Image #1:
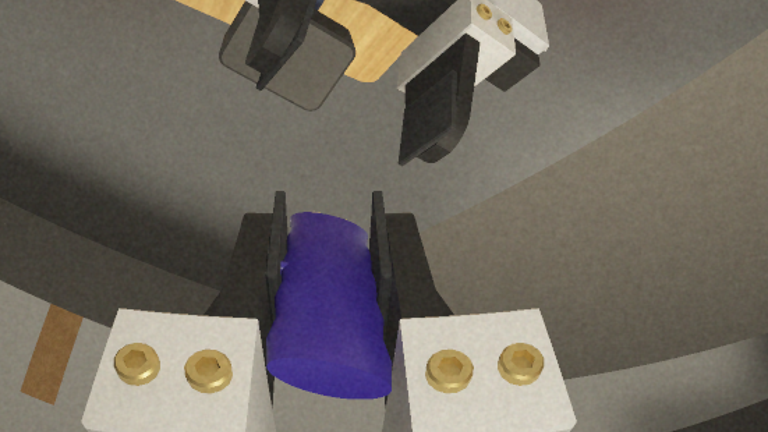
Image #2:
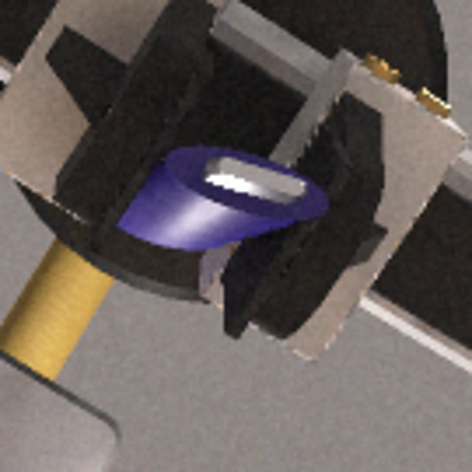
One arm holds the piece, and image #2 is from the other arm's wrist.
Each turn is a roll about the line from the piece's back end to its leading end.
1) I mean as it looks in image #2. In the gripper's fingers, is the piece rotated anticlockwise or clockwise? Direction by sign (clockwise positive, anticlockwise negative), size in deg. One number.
-16
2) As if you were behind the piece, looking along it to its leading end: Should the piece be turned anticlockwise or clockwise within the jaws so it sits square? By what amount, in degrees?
Anticlockwise, 16°
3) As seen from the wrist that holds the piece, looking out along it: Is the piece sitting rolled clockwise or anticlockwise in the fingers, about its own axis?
Clockwise
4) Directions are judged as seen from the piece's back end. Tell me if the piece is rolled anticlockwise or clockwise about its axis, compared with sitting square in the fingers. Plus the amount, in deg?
Clockwise, 16°
